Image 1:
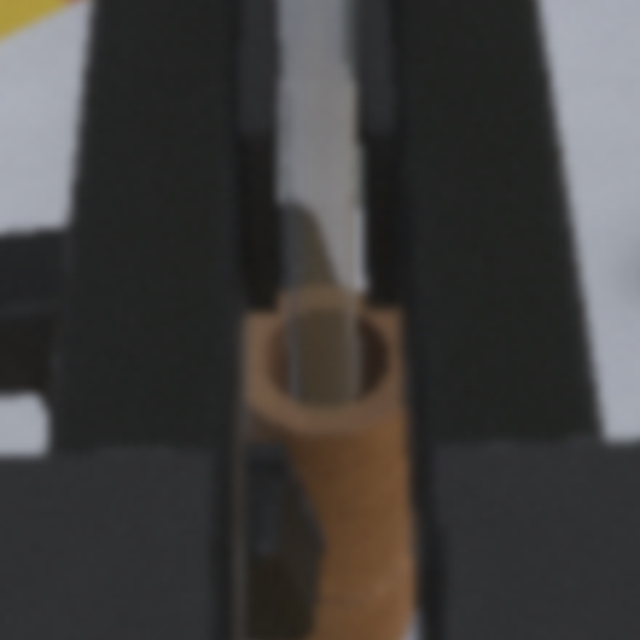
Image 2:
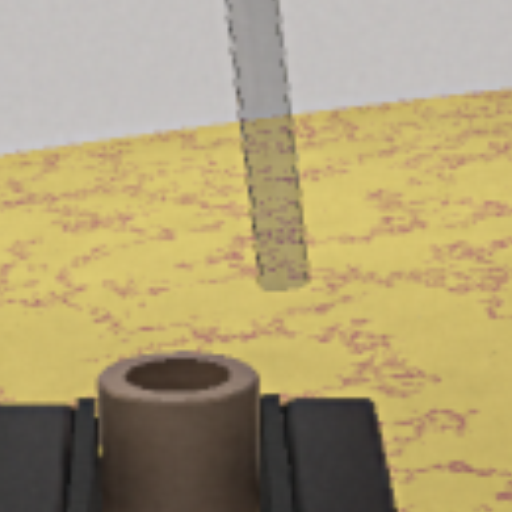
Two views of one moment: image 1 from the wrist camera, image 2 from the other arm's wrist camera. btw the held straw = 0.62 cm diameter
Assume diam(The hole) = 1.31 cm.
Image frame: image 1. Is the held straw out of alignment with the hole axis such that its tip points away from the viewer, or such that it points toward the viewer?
Toward
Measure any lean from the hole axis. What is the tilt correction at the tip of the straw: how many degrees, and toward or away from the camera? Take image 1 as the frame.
6.4° away from the camera
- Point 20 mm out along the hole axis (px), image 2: (174, 214)
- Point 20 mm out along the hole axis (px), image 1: (326, 226)
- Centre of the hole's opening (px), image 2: (177, 375)
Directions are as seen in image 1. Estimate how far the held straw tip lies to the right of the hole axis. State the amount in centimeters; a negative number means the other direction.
-0.03
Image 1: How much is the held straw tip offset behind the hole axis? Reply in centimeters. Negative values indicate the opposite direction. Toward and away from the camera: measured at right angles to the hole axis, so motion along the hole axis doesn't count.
-1.31
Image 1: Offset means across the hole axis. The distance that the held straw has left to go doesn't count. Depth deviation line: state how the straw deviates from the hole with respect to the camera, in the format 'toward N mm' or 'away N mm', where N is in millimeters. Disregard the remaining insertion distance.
toward 13.1 mm
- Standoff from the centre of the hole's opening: 1.11 cm
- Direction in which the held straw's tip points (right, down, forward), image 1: [0.02, 0.81, 0.58]
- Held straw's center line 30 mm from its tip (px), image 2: (256, 37)
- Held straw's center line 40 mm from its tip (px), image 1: (315, 58)
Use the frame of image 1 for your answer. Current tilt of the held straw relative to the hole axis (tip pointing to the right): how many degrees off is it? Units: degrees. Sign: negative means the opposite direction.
0.7
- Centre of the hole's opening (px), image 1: (326, 356)
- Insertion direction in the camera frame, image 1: [0.01, 0.74, 0.67]
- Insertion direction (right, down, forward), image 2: [0.01, 0.94, 0.34]
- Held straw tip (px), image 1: (324, 391)
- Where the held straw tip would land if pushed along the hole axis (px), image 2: (284, 371)
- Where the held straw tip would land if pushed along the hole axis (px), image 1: (324, 460)
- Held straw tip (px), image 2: (284, 283)
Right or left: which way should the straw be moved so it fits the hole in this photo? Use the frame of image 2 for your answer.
left
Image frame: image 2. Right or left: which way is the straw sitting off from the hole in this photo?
right
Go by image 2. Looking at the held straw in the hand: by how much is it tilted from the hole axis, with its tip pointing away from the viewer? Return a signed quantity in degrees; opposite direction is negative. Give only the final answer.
1.4
